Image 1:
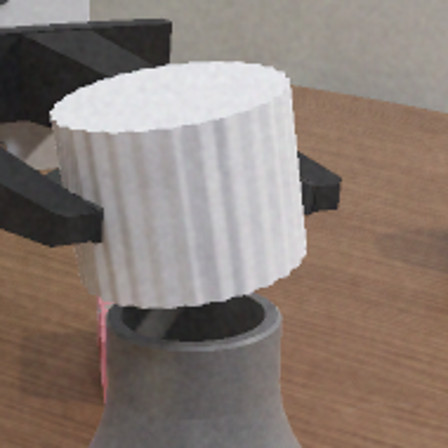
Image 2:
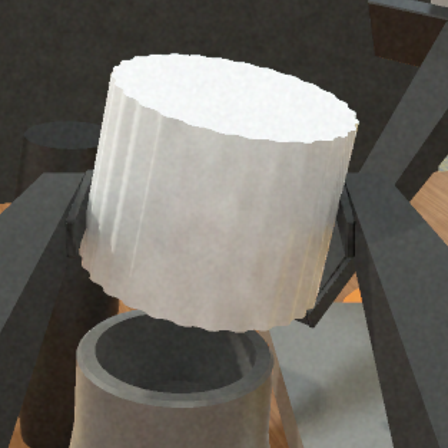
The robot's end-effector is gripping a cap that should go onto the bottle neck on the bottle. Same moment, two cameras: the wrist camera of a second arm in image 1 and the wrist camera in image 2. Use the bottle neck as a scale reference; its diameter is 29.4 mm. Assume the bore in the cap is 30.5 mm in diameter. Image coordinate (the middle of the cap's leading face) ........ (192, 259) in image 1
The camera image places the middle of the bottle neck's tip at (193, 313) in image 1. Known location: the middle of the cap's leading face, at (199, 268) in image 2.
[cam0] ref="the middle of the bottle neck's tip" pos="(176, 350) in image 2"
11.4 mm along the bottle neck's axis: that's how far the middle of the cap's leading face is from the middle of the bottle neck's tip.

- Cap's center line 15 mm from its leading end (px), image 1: (180, 171)
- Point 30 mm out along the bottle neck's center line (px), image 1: (192, 139)
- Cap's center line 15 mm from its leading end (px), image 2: (218, 176)
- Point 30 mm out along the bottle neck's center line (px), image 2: (187, 158)
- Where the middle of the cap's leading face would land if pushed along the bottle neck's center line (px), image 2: (195, 337)
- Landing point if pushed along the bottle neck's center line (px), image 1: (192, 324)

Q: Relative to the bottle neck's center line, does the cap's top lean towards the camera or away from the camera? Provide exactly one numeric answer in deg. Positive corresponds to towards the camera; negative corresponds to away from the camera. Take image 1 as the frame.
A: +3

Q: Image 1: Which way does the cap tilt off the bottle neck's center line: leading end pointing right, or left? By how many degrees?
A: 7° right

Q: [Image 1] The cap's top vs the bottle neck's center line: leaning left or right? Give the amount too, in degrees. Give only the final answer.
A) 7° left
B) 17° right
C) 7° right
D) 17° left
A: A

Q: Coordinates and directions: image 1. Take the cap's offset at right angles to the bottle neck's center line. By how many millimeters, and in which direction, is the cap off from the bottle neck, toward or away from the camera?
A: 5 mm toward the camera

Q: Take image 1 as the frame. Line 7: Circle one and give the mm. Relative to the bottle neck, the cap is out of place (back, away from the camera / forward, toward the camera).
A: Forward, toward the camera, 5 mm

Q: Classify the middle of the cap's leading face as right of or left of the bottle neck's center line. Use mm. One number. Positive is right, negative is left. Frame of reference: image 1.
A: 0

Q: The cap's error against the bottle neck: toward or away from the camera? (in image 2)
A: Away

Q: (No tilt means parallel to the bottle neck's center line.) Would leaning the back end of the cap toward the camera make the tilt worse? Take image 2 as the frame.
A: Yes

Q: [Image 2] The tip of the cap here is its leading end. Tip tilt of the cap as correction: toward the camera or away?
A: As correction, the tip should be tilted 2° toward the camera.

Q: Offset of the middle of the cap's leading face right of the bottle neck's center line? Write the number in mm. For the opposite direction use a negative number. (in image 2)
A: +3

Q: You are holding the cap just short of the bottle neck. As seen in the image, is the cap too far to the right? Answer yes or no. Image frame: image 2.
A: Yes
